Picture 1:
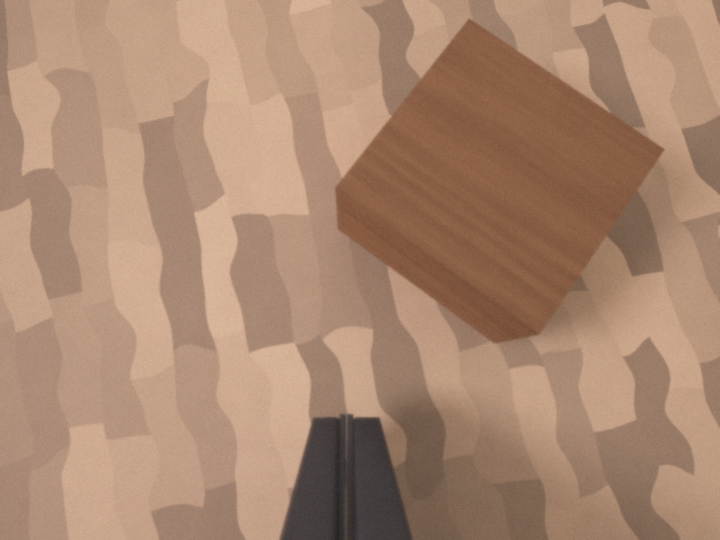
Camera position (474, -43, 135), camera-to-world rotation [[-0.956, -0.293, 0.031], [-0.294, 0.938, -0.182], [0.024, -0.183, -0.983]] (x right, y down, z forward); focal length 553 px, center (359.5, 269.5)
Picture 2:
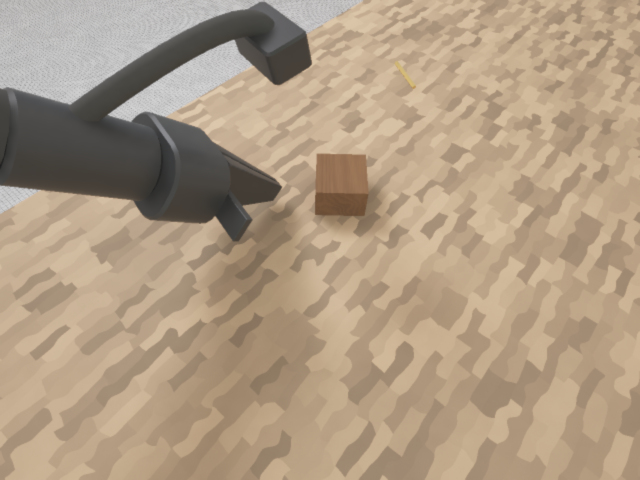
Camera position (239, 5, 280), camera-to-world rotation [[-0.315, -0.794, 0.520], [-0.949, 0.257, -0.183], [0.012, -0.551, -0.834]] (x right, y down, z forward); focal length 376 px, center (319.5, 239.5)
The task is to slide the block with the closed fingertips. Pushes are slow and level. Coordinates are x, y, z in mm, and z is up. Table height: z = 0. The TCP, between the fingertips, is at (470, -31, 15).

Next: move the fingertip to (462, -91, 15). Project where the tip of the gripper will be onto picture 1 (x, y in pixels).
(457, 185)

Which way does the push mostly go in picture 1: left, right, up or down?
up

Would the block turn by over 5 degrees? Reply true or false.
true

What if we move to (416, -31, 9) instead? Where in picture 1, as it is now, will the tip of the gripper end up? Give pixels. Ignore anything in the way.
(587, 511)

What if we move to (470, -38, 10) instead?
(356, 402)

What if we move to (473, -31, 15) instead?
(335, 435)

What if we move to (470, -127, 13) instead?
(465, 46)

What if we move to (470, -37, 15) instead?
(355, 408)
